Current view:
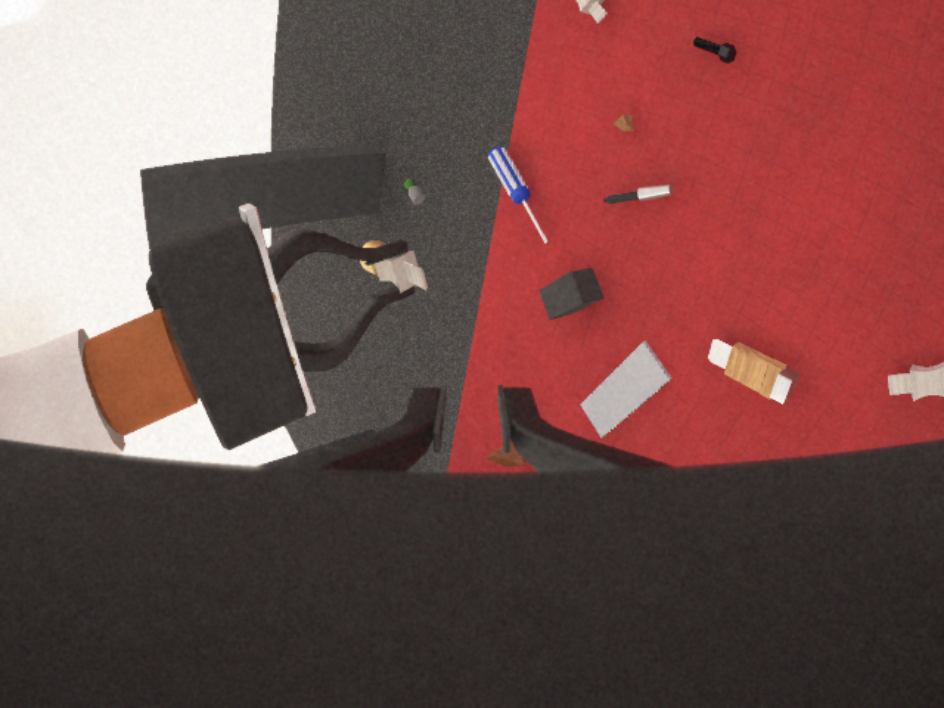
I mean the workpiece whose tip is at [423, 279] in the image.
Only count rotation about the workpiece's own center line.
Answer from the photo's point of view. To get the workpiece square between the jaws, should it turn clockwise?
yes
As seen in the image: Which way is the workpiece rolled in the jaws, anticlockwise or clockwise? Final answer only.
anticlockwise
